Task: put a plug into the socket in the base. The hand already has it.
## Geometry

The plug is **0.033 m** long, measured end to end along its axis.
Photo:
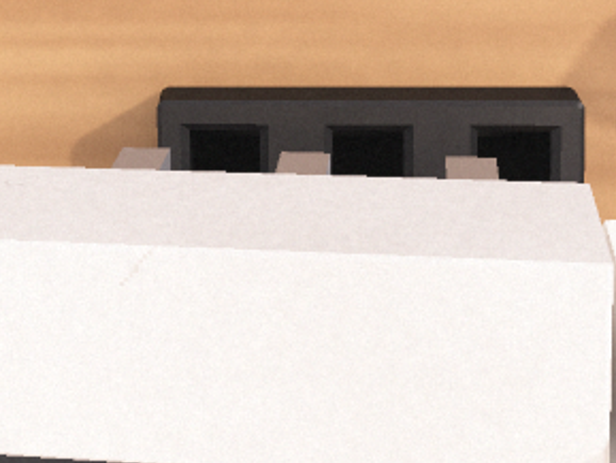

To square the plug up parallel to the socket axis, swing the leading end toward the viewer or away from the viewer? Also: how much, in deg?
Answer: 0 degrees
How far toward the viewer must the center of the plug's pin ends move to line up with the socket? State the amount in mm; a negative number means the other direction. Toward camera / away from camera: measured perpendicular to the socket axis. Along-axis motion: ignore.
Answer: -4.6
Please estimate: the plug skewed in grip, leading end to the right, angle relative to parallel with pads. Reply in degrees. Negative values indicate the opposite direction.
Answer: 11
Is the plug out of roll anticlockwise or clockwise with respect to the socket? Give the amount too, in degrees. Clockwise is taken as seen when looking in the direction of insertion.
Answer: 0 degrees
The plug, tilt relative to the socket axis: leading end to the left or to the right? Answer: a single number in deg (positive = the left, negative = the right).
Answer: -4
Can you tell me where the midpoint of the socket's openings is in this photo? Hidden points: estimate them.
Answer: (368,167)
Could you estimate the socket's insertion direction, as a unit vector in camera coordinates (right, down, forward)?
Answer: [0.11, -0.16, 0.98]
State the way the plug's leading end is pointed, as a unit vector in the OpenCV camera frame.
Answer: [0.19, -0.16, 0.97]
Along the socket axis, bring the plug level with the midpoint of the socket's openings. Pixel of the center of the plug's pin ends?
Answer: (304,118)
